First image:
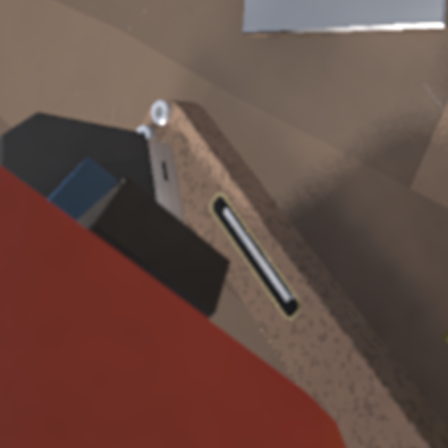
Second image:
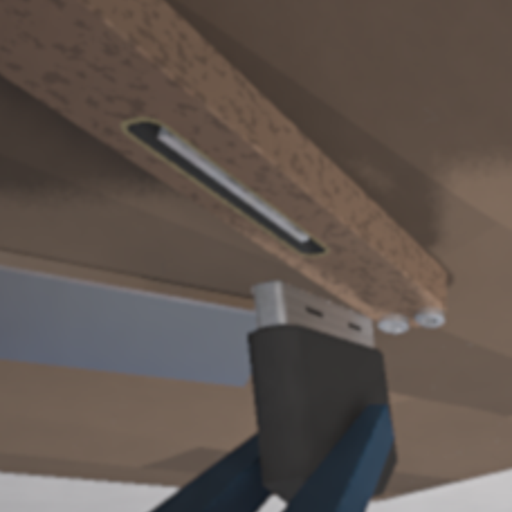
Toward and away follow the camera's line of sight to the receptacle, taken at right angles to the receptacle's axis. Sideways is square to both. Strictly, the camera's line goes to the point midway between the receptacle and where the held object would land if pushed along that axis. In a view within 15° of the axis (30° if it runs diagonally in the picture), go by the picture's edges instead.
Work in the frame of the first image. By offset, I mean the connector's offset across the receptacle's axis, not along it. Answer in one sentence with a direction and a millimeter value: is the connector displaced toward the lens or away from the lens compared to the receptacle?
It is displaced 11.2 mm away from the lens.

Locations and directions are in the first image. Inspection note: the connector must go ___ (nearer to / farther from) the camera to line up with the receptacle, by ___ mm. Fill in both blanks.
Nearer to, 11.2 mm

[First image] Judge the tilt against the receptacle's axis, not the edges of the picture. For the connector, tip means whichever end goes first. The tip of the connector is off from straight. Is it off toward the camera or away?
toward

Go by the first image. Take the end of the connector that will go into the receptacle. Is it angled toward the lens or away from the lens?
Toward the lens

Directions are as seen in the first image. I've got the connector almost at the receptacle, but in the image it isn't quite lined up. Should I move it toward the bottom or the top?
bottom

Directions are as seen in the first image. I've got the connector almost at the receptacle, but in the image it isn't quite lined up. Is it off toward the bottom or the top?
top

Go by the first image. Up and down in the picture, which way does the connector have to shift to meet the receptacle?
Down

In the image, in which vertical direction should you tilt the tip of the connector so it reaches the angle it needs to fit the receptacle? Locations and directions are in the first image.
Up

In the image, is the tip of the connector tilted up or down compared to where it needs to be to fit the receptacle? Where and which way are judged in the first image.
down

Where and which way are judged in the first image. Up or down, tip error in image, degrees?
Down 13°

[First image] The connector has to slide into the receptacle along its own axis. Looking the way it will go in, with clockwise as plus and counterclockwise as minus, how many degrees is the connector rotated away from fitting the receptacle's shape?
+11°
